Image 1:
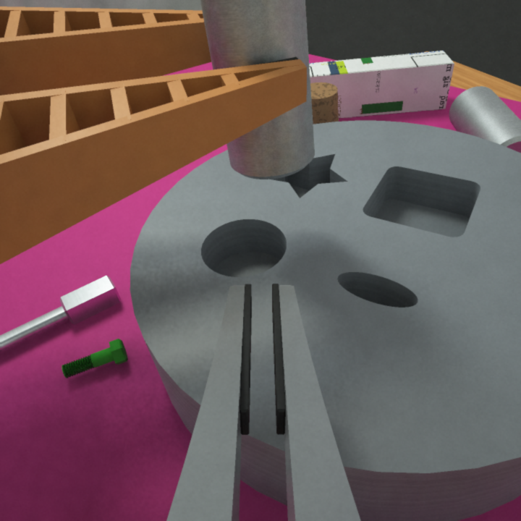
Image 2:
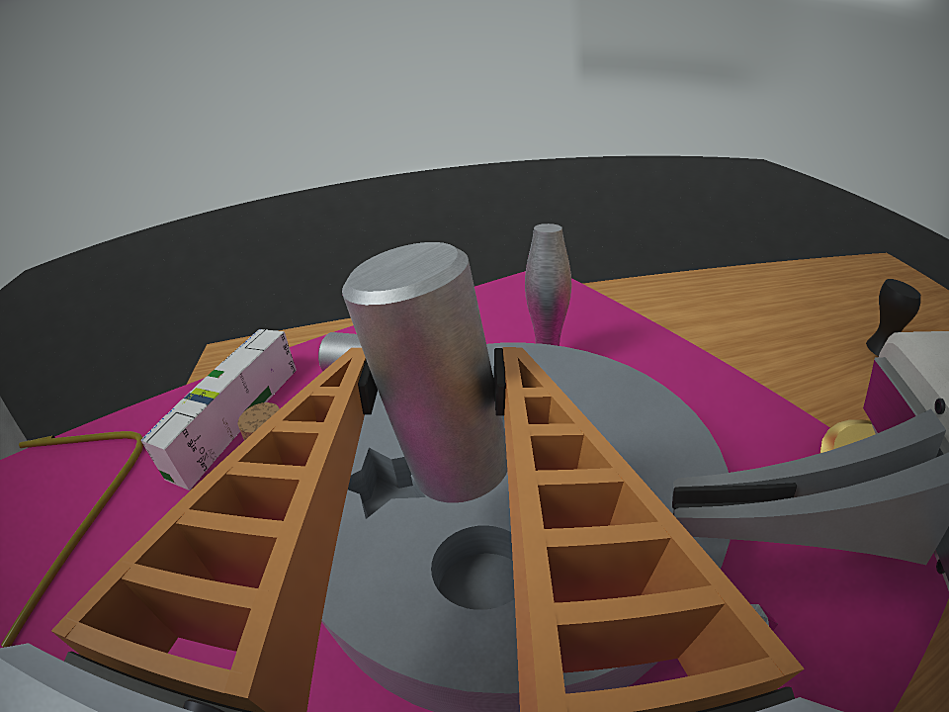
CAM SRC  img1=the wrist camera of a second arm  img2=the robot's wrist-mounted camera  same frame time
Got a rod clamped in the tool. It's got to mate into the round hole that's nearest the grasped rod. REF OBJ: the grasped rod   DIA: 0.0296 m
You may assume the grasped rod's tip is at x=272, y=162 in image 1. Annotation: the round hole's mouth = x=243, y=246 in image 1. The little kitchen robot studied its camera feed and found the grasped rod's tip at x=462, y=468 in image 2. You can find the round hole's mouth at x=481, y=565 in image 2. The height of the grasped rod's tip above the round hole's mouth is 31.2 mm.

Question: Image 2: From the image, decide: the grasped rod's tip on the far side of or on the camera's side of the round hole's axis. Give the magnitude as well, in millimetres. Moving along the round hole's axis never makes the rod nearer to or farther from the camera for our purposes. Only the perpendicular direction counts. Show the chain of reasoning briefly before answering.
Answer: Image 2: tip at x=462, y=468, round hole at x=481, y=565
Image 1: tip at x=272, y=162, round hole at x=243, y=246
Let g be the gap along the axis, d the offset away from image 2's camera, and s the offset to the right in image 2
s ≈ -2.3 mm
In image 2 it looks 29.7 mm out along the axis: 0.52 g + 0.85 d + 0.01 s = 29.7
In image 1 it looks 27.6 mm out along the axis: 0.75 g + 0.17 d - 0.64 s = 27.6
Solving: g = 31.2 mm, d = 15.9 mm
Answer: 15.9 mm to the far side
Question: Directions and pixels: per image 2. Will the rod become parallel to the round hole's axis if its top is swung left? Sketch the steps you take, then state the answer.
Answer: Tip at x=462, y=468
50 mm back along its center line: x=419, y=327
If it were straight, that would be at x=445, y=323
The difference has a component of 25.4 px left
At about 4.17 px/mm, that's 25.4 / 4.17 = 6.1 mm
Its top leans asin(6.1 / 50) = 7° that way, so its tip points right
Answer: No
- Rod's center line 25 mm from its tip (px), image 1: x=263, y=89
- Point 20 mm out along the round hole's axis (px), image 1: x=237, y=204
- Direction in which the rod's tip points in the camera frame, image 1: [0.13, 0.80, 0.59]
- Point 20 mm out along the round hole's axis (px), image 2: x=477, y=530
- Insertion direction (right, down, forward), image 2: [0.07, 0.83, 0.55]
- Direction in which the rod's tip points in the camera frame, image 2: [0.19, 0.82, 0.55]
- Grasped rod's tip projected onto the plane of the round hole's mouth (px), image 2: x=470, y=528
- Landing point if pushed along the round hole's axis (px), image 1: x=278, y=230
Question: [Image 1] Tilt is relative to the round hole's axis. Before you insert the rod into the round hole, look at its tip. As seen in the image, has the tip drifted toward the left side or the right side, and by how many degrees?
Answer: The right side, 2 degrees
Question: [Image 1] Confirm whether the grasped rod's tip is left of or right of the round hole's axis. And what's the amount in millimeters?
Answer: 14.2 mm right
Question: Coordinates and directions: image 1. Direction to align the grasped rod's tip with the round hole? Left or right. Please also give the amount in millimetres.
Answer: 14.2 mm left
